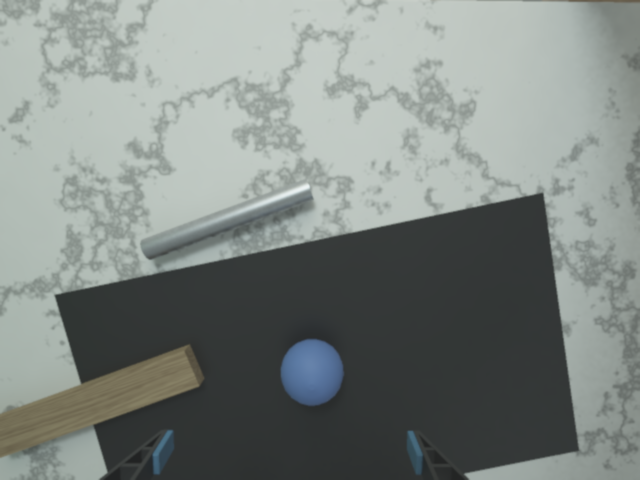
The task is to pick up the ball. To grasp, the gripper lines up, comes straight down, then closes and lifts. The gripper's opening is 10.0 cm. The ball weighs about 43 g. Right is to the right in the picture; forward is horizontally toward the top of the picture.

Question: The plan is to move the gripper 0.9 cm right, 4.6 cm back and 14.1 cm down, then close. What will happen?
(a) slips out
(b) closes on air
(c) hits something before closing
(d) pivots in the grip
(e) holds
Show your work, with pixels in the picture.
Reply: Open fingertips: (253, 379) and (374, 380)
Their height above the table: 3.0 cm
Way in: clear.
The fingers overlap it by 2.2 cm from their tips.
Width at the pads: 5.0 cm
Once gripped, the pads press on it about 10° from head-on.
Weight: about 43 g
Center of mass: (312, 371), 0.5 cm horizontally from the middle of where it's gripped
The pads can hold that.
Answer: e

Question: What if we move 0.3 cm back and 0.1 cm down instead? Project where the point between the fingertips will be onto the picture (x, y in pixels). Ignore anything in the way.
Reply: (291, 443)

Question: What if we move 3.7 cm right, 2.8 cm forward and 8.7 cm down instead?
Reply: (355, 313)

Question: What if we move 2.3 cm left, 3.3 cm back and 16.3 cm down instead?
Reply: (278, 354)

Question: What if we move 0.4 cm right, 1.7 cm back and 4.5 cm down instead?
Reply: (304, 415)

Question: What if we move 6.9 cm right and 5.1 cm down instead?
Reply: (417, 380)

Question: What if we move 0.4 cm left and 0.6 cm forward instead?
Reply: (280, 426)
